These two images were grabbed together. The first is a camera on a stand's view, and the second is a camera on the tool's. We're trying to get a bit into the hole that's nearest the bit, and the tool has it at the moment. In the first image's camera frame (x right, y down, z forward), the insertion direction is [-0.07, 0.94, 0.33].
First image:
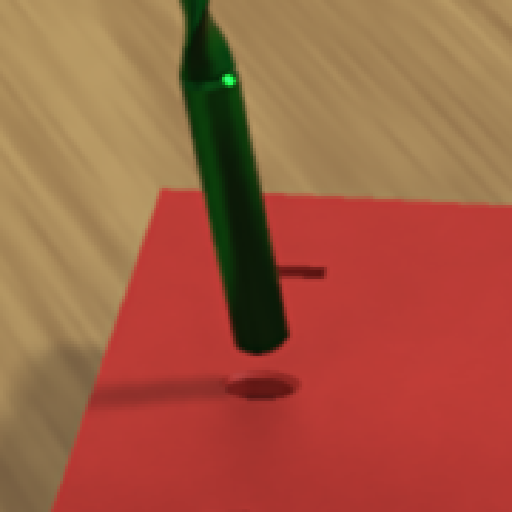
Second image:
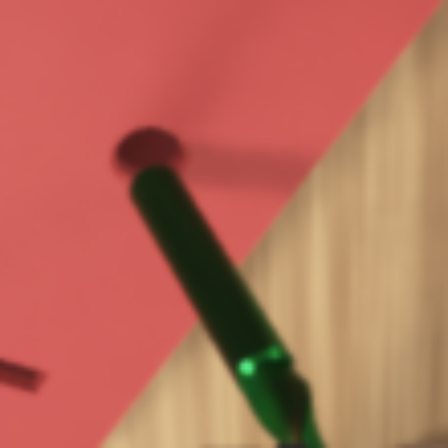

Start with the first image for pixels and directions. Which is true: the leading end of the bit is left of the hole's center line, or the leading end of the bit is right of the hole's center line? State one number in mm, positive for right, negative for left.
0.2
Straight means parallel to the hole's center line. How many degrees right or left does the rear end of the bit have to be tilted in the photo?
11.2° right.
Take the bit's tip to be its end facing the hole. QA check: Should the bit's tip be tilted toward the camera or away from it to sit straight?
The tip should be tilted 8.3° toward the camera.
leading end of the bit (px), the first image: [263, 343]
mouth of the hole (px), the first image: [260, 384]
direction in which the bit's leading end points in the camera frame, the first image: [0.10, 0.87, 0.48]
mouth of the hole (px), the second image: [149, 158]
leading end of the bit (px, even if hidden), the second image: [153, 184]
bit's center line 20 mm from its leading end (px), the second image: [240, 331]
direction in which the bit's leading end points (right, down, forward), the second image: [-0.43, -0.68, 0.60]
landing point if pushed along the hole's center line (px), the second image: [148, 157]
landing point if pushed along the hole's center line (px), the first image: [262, 384]
